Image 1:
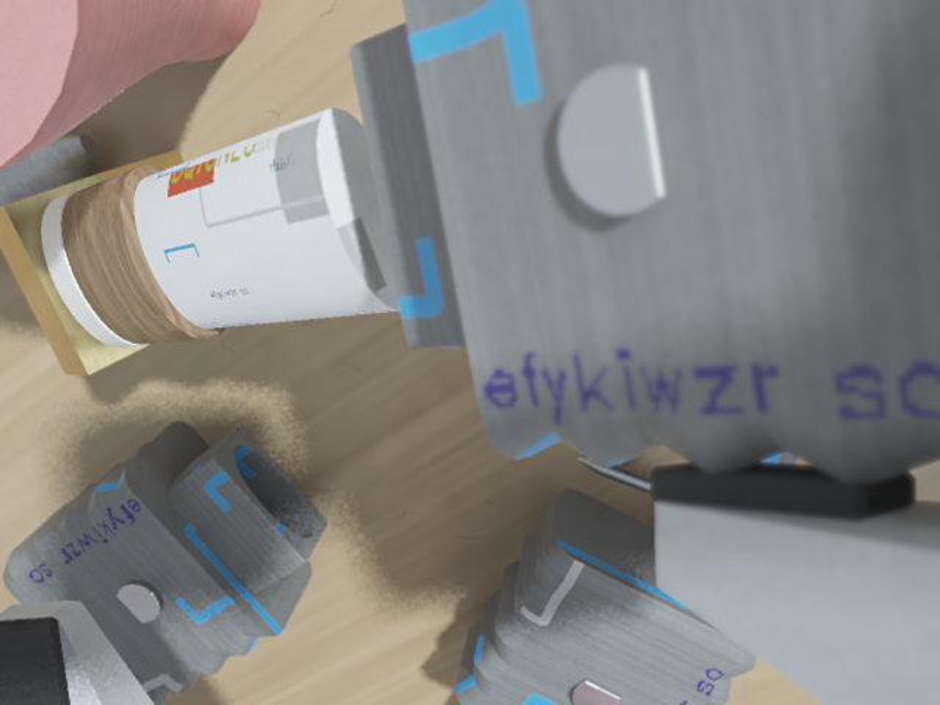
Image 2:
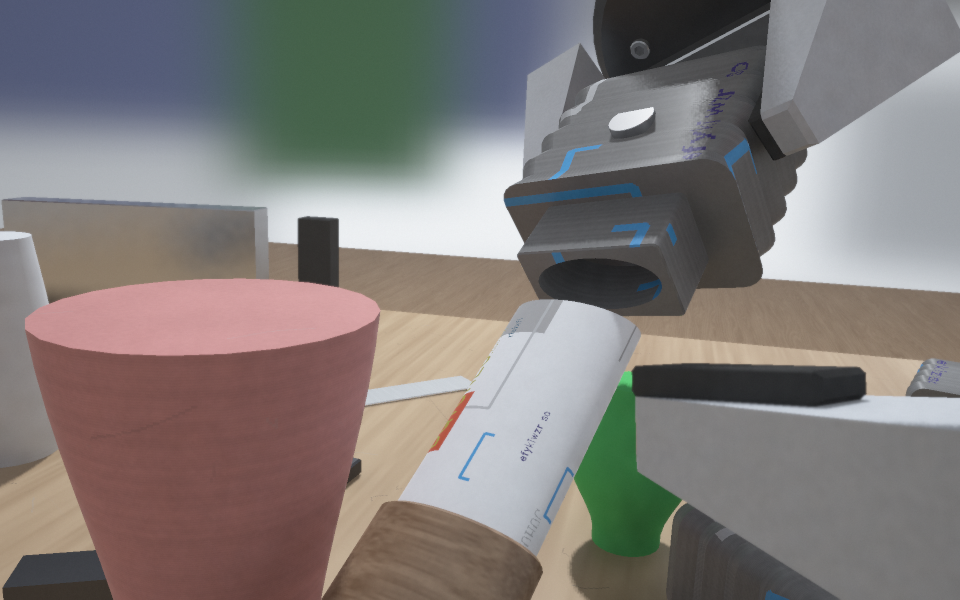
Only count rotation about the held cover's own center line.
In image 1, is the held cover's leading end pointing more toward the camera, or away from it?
Away
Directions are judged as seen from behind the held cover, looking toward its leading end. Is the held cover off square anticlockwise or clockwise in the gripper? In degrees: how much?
15° anticlockwise
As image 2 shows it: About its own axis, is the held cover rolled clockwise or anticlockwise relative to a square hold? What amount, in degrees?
15° clockwise
